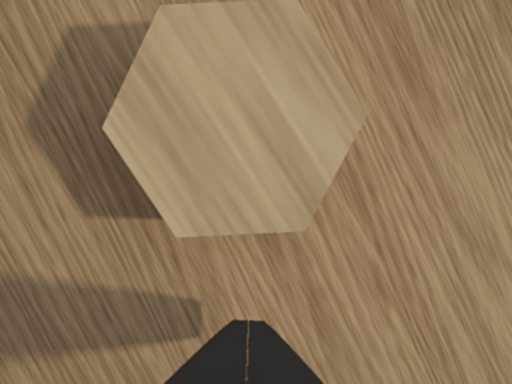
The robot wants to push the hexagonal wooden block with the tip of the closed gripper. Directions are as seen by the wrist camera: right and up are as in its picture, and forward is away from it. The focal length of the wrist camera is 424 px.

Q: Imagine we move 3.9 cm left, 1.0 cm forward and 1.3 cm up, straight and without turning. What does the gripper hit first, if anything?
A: Nothing

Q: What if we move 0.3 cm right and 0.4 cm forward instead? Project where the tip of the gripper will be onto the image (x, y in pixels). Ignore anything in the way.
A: (257, 334)

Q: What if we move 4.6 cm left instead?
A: (116, 339)

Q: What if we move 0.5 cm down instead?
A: (247, 354)

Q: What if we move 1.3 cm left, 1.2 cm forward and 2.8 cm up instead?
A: (214, 254)

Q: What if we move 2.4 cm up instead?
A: (247, 269)
